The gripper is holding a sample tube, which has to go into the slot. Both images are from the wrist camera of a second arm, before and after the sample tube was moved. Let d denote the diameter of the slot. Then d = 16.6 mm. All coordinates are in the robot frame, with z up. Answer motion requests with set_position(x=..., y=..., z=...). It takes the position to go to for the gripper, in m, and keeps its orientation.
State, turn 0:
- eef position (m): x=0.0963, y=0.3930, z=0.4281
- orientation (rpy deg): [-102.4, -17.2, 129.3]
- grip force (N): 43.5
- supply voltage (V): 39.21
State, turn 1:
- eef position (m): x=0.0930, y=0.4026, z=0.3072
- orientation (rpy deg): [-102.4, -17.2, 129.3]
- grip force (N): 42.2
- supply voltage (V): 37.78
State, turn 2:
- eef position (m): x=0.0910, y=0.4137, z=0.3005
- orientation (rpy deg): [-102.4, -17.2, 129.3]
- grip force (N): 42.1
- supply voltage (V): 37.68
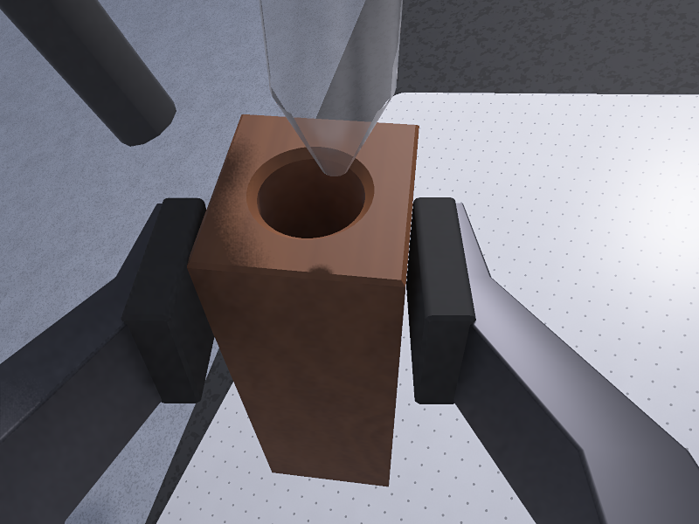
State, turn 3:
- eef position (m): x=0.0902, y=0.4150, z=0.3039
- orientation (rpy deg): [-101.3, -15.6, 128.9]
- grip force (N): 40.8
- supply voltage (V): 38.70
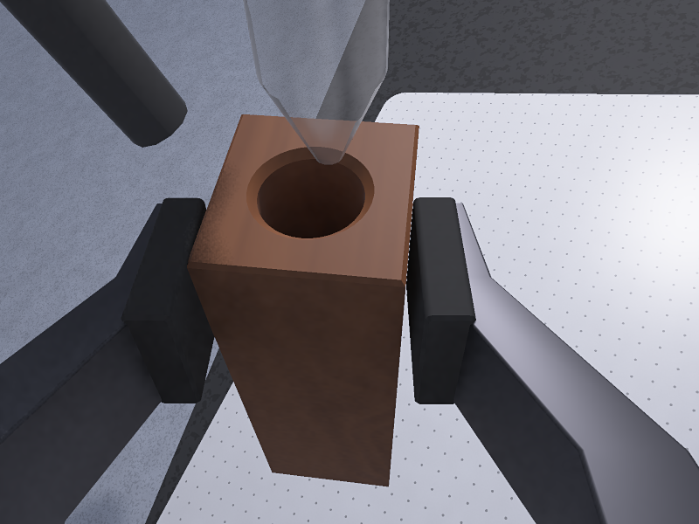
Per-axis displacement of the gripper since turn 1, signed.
x=-0.0028, y=0.0124, z=-0.0033
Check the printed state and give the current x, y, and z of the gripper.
x=0.0902, y=0.4150, z=0.3039
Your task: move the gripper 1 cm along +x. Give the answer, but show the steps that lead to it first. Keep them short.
Now at x=0.0902, y=0.4150, z=0.3039
Move by x=0.0100, y=0.0000, z=0.0000
x: 0.0902 + 0.0100 = 0.1002
y: 0.4150 + 0.0000 = 0.4150
z: 0.3039 + 0.0000 = 0.3039
Final answer: set_position(x=0.1002, y=0.4150, z=0.3039)
